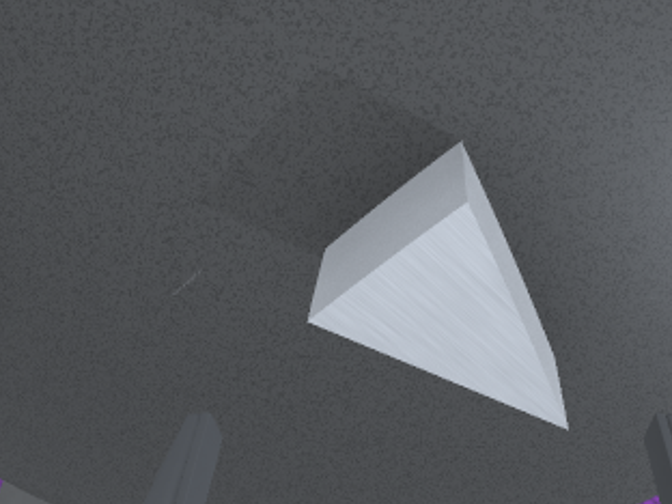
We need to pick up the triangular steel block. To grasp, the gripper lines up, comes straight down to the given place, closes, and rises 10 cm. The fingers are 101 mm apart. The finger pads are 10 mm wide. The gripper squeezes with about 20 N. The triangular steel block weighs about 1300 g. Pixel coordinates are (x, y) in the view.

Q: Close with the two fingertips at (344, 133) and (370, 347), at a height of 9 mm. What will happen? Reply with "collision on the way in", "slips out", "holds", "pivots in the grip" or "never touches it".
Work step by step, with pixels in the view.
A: Way in: clear.
The fingers overlap it by 34 mm from their tips.
They meet a corner or a slope.
That's too steep for friction to hold.
Answer: slips out
